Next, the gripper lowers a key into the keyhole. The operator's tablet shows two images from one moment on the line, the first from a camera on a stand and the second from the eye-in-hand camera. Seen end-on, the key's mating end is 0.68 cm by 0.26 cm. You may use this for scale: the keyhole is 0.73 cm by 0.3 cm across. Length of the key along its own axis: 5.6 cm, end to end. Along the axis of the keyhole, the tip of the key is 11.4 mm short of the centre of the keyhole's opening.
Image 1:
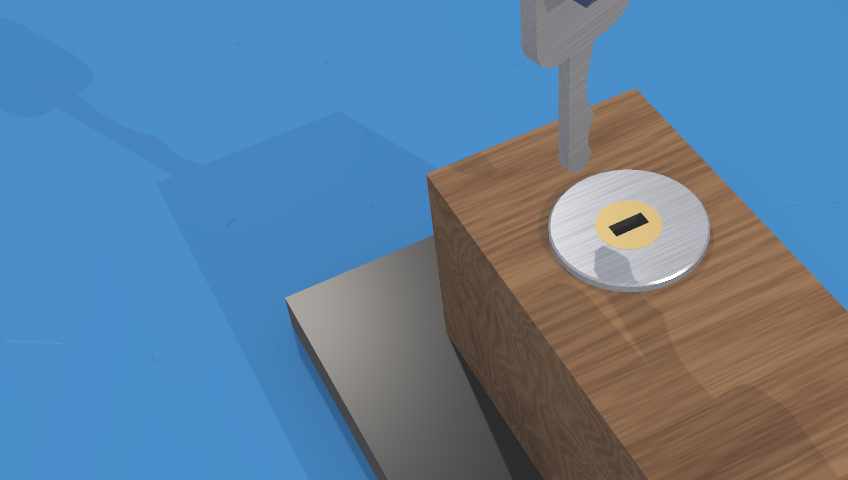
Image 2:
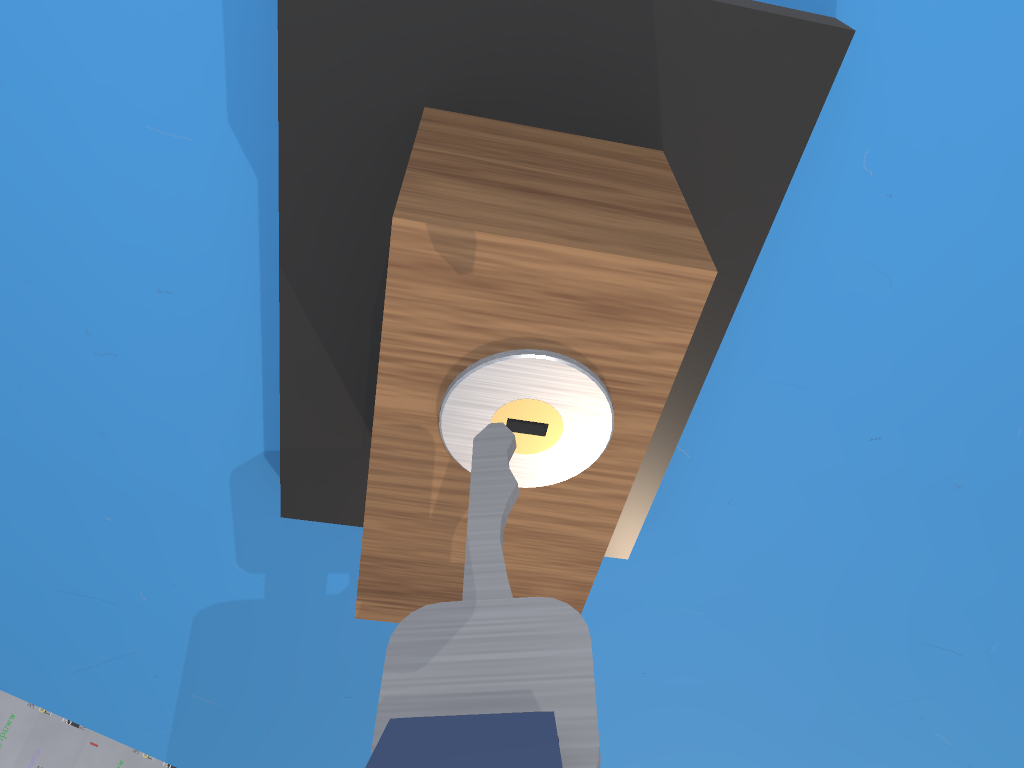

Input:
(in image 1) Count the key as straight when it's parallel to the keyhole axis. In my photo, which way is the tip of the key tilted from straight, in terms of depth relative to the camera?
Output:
Away from the camera
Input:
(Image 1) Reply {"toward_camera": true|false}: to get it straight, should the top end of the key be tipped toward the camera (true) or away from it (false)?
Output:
{"toward_camera": false}
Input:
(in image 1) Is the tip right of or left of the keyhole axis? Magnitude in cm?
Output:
1.0 cm left
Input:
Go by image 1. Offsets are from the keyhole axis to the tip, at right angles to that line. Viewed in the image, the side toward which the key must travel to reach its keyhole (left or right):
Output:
Right
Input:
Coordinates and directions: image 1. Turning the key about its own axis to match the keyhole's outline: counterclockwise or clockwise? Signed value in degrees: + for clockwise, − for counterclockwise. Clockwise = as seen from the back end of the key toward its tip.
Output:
+16.9
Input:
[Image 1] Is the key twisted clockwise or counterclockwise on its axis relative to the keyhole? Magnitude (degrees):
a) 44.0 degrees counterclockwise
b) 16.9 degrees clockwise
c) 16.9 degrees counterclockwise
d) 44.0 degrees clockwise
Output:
c
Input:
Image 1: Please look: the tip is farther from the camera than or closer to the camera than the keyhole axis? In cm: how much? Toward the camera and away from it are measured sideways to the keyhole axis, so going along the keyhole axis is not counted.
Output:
0.4 cm farther
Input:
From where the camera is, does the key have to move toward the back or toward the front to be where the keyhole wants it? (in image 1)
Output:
front
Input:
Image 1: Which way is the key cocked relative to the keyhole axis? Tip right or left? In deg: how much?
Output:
1.3 degrees left
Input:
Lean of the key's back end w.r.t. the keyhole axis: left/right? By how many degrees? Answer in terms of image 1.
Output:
1.3 degrees right
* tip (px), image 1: (575, 168)
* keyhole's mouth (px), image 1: (628, 224)
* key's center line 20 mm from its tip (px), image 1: (577, 91)
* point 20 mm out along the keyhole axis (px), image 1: (630, 149)
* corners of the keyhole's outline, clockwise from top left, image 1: (608, 226), (640, 212), (649, 222), (616, 236)
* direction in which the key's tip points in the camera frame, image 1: [0.07, 0.64, 0.76]
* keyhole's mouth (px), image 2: (526, 427)
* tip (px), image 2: (497, 428)
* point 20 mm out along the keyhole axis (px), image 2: (529, 512)
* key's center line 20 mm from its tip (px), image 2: (493, 531)
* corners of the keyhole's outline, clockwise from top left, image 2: (507, 417), (548, 423), (545, 436), (504, 430)
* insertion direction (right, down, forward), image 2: [0.00, -0.61, 0.79]
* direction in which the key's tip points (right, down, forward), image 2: [0.01, -0.64, 0.76]
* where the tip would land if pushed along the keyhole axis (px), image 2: (498, 384)
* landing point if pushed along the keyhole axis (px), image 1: (576, 209)
